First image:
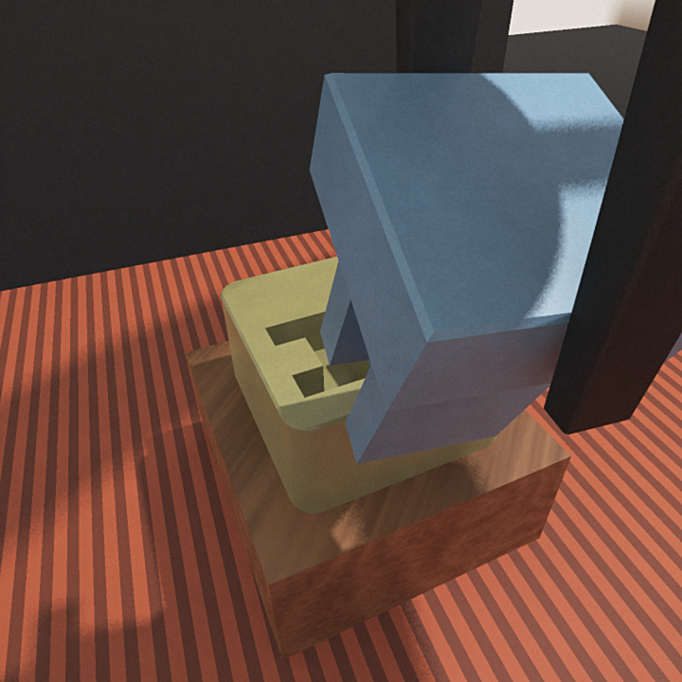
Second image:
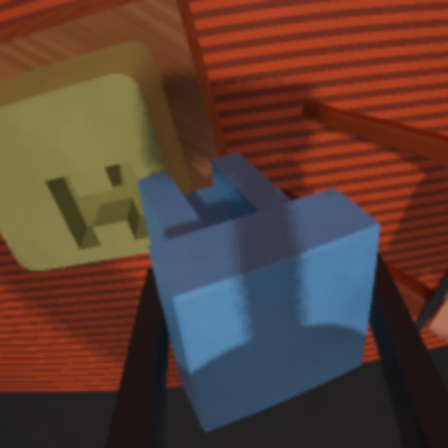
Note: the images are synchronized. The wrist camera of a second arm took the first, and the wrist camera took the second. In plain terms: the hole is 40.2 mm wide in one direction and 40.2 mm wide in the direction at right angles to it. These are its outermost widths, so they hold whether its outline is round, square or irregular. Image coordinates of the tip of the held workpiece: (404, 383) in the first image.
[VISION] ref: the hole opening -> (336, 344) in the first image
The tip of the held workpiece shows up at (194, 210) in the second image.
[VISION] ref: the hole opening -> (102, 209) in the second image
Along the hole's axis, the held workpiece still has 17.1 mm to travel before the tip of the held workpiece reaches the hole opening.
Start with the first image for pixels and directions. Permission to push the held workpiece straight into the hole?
No. Tilt the held workpiece's rear end 11° left and 19° to the far side, pivoting on its tip. Twist it 8° counterclockwise, as seen from its rear end. Shift the held workpiece 21.6 mm left and 37.4 mm to the far side. Then push it straight in.
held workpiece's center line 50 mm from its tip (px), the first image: (469, 273)
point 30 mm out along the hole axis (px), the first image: (335, 272)
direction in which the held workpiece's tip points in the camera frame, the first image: [-0.16, 0.52, 0.84]
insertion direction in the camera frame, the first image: [0.02, 0.78, 0.62]
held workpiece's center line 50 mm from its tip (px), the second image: (248, 285)
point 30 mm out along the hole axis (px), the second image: (89, 254)
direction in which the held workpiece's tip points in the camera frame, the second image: [-0.37, -0.43, 0.82]
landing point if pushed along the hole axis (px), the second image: (195, 186)
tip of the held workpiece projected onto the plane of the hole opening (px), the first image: (401, 425)
